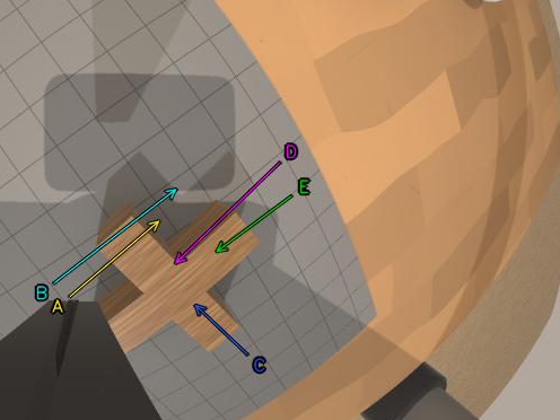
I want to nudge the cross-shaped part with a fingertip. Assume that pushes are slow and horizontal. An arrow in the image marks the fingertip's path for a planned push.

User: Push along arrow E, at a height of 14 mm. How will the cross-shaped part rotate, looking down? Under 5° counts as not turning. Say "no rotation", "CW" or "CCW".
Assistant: no rotation
